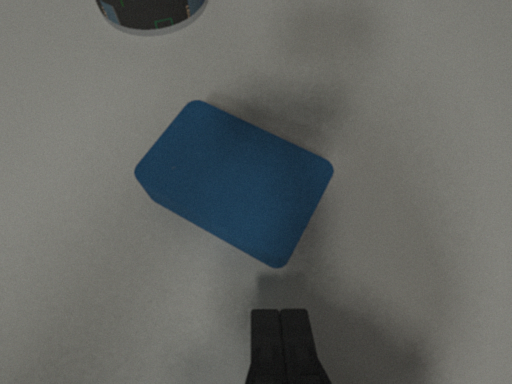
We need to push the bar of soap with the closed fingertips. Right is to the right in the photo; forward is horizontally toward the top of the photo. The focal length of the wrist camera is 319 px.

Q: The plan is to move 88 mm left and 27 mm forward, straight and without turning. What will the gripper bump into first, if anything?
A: Nothing

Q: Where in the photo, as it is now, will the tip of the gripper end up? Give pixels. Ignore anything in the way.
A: (62, 257)

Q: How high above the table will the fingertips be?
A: 16 mm
